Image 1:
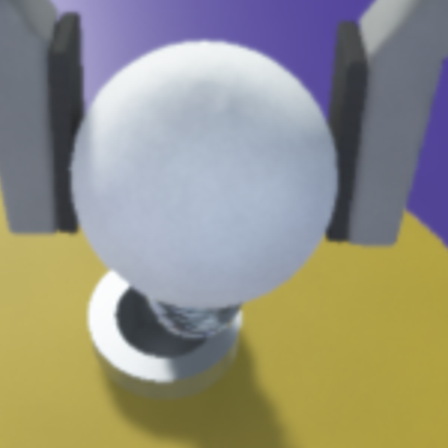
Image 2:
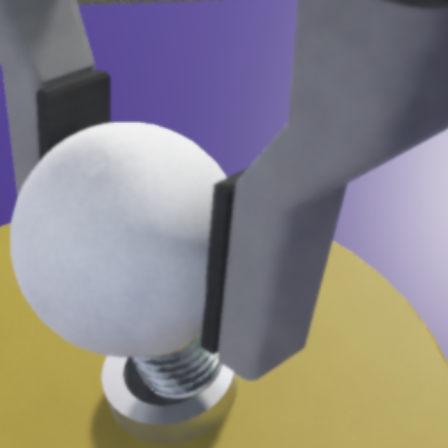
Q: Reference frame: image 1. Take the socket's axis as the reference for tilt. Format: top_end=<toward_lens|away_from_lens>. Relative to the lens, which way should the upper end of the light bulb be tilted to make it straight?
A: top_end=away_from_lens
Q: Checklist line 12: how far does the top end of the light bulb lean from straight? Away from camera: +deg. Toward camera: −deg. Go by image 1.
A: -7.8°
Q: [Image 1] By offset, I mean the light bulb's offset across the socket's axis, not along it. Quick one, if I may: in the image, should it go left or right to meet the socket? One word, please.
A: left
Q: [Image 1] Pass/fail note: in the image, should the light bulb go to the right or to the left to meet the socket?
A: To the left
